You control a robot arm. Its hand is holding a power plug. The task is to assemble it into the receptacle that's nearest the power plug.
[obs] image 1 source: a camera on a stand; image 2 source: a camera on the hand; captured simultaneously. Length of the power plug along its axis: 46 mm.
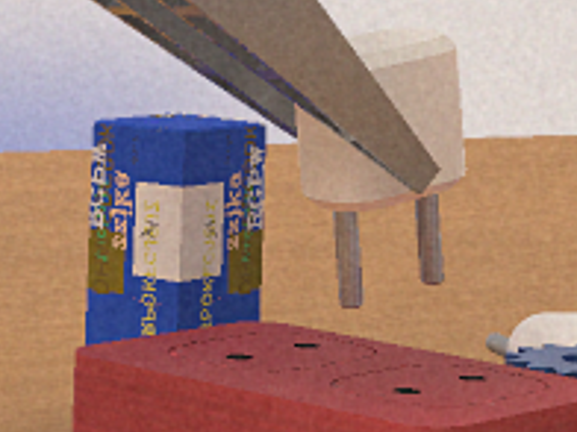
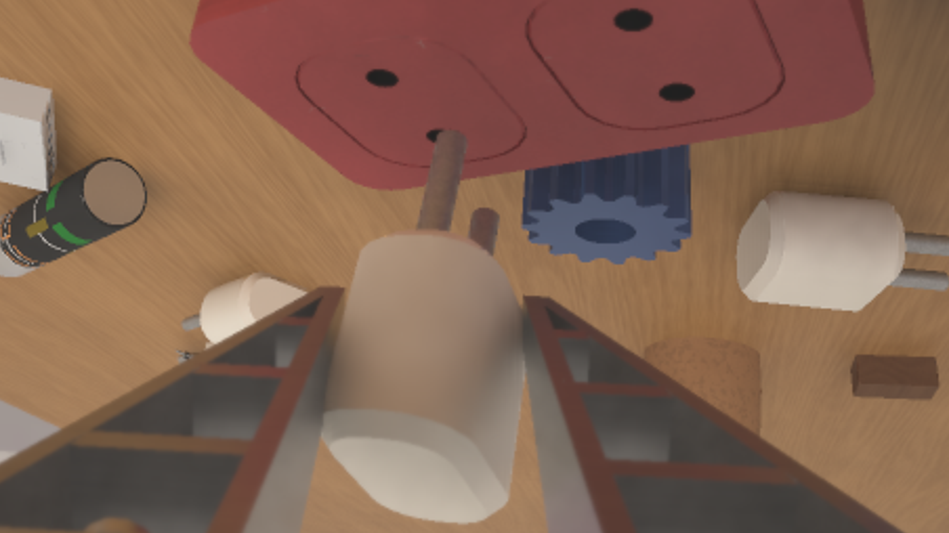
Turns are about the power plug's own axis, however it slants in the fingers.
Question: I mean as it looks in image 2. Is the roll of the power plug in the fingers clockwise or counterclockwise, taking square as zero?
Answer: counterclockwise
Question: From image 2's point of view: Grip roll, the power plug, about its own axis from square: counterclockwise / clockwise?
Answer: counterclockwise
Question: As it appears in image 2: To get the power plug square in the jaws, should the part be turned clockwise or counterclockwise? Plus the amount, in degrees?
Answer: clockwise, 18.1 degrees
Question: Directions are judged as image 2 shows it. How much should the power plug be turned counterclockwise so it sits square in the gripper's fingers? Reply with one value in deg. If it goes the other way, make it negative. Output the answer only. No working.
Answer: -18.1
